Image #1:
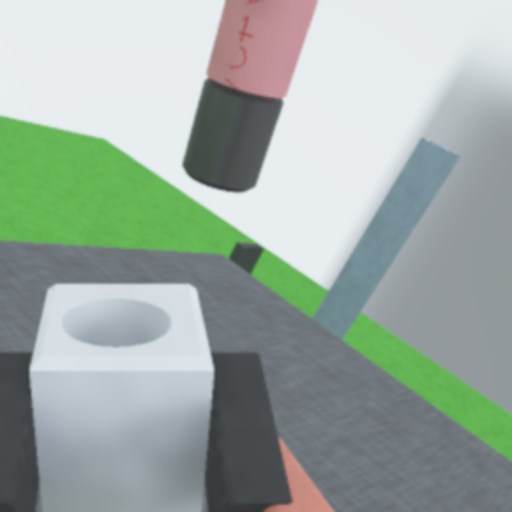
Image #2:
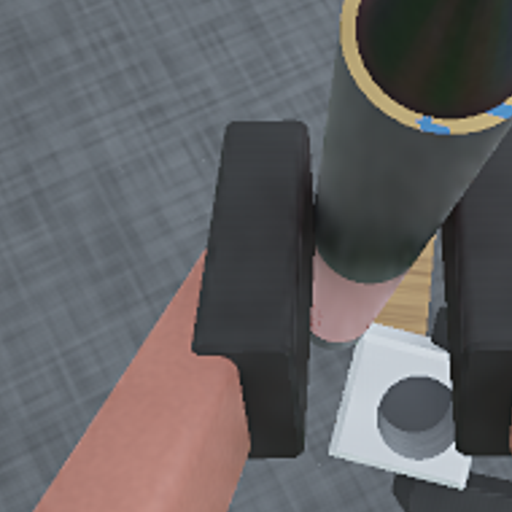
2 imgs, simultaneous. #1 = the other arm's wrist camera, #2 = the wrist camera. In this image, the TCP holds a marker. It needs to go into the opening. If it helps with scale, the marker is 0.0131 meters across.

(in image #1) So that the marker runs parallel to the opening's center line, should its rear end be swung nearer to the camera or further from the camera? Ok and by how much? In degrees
Further, 2°

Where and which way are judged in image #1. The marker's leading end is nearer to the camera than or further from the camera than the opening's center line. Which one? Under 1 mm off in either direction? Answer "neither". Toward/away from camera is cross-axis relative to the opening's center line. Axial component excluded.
Further

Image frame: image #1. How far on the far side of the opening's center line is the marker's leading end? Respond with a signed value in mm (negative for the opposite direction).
22.5

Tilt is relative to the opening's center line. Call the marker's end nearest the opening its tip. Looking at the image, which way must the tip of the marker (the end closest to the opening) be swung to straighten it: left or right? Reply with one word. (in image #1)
right

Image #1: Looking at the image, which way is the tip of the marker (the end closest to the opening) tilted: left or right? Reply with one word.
left

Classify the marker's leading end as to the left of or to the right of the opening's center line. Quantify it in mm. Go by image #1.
Right, 15.3 mm

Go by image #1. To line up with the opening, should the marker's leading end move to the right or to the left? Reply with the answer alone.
Left
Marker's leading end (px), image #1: [217, 180]
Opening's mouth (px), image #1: [116, 321]
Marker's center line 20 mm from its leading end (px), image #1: [256, 48]
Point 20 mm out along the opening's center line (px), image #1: [115, 189]
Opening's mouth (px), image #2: [419, 417]
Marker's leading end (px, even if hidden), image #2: [334, 316]
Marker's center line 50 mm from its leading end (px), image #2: [352, 269]
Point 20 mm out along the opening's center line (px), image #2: [423, 436]
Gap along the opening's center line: 15.7 mm
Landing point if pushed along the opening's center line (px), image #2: [337, 310]
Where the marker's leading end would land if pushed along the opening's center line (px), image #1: [210, 269]

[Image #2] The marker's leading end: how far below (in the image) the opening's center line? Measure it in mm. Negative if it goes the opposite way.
-21.7

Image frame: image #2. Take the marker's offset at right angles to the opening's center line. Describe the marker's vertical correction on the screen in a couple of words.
Move it down
